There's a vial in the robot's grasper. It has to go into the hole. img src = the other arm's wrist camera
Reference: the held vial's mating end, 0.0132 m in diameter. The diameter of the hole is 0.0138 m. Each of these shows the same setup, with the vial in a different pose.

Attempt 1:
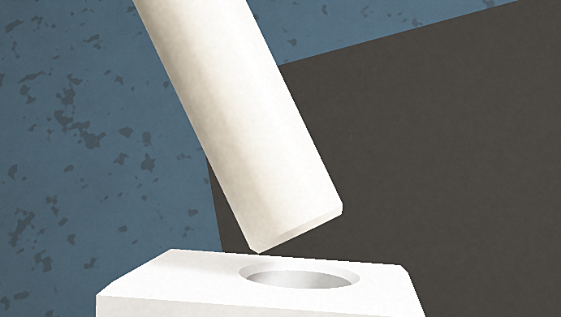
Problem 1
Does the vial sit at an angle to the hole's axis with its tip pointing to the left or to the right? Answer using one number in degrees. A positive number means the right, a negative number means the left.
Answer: 29
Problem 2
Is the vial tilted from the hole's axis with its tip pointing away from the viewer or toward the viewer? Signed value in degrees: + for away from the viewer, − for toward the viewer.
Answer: -8
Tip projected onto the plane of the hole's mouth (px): [297, 273]
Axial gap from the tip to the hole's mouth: 5.4 mm

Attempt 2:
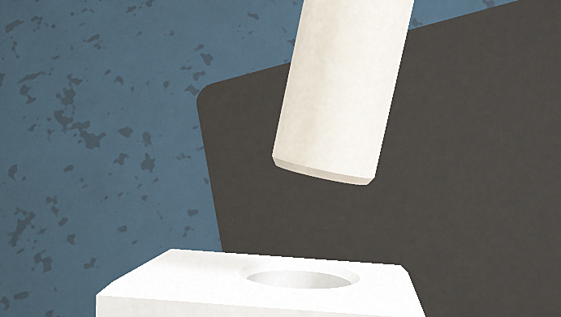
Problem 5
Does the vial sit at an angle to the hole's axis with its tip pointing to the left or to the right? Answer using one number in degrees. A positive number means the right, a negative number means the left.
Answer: -8
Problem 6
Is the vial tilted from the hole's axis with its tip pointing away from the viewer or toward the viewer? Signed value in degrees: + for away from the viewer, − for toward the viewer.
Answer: 2
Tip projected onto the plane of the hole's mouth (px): [314, 277]
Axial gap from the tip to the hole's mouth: 13.3 mm

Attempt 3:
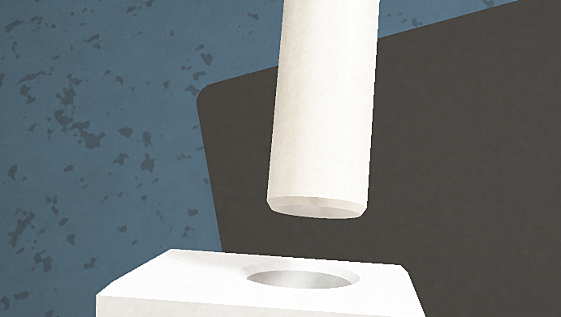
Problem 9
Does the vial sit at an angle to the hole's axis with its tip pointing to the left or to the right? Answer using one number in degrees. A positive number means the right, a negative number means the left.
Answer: -1
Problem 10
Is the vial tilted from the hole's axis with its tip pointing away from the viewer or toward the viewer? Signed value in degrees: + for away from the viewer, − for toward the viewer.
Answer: -14
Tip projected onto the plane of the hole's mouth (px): [312, 272]
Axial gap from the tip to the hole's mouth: 8.1 mm

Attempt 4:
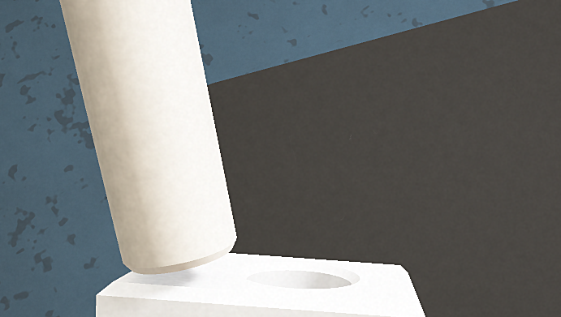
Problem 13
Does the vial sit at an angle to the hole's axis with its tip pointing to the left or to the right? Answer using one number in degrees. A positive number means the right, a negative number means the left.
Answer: 13
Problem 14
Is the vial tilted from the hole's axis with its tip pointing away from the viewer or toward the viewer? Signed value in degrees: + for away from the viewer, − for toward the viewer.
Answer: 6
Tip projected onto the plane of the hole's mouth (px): [181, 279]
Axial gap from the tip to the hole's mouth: 2.8 mm

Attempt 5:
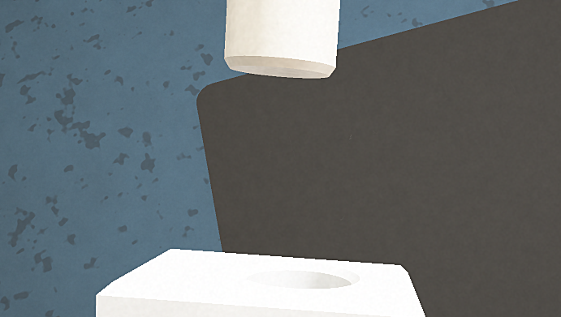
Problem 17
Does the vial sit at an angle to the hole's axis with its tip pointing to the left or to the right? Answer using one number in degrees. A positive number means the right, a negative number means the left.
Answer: 0
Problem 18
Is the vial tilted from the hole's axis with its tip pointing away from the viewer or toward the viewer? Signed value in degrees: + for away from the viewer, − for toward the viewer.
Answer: 1
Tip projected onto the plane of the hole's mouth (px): [267, 279]
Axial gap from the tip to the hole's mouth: 25.3 mm

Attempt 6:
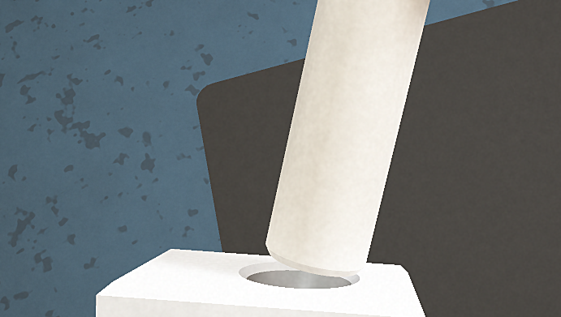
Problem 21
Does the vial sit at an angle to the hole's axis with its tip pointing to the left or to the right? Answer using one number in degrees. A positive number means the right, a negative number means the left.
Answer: -9
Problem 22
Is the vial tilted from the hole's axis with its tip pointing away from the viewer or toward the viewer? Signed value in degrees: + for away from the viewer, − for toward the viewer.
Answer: 5
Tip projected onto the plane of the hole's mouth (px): [313, 275]
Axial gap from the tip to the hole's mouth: 2.0 mm

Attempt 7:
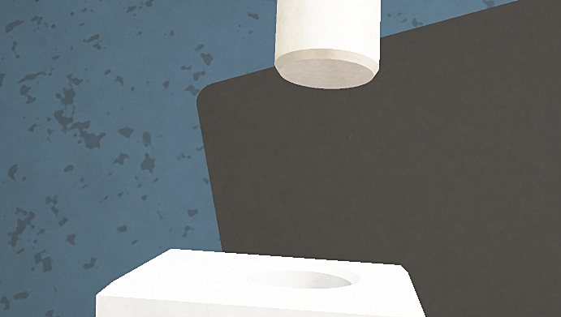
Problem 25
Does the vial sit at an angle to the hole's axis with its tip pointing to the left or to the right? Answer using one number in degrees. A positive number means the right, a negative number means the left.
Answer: 2
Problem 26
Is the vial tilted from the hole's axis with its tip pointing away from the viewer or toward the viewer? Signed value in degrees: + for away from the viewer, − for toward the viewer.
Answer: -12
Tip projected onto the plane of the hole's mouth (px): [313, 275]
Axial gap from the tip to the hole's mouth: 25.9 mm
